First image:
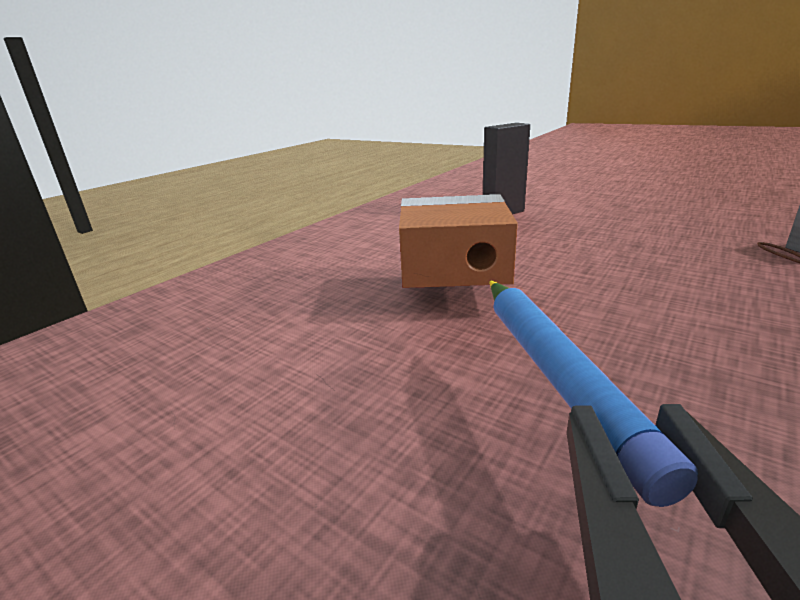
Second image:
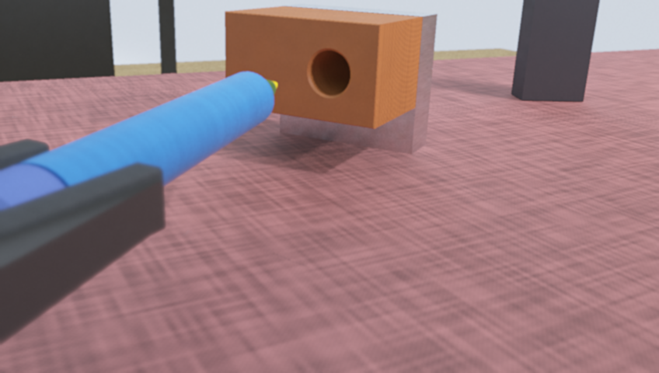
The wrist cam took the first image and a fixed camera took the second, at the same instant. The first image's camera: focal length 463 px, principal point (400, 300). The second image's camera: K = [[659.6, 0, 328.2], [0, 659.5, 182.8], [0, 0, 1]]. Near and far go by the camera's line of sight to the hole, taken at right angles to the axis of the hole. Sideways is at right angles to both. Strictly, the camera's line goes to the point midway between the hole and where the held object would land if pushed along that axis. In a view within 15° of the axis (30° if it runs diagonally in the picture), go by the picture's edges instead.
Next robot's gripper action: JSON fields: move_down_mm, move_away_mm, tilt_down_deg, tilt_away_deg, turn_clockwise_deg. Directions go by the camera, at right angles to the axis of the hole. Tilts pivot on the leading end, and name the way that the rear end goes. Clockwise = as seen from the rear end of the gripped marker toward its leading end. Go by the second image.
{"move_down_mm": 1.4, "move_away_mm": 0.4, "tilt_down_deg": -4, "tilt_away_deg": 12, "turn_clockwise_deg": 0}
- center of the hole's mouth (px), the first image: (481, 256)
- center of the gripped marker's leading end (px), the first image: (490, 282)
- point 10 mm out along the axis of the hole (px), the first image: (483, 263)
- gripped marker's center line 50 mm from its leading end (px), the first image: (537, 334)
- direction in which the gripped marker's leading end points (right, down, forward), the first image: [-0.18, -0.44, 0.88]
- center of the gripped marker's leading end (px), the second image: (275, 84)
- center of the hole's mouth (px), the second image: (328, 73)
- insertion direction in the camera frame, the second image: [0.45, -0.27, 0.85]
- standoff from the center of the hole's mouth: 36.6 mm
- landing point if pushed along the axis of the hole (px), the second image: (328, 69)
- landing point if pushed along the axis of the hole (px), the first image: (481, 254)
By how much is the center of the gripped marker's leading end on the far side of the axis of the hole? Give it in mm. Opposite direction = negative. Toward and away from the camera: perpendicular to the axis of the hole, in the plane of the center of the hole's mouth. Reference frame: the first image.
-1.4
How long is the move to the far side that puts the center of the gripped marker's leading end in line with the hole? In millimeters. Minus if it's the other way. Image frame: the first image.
1.4
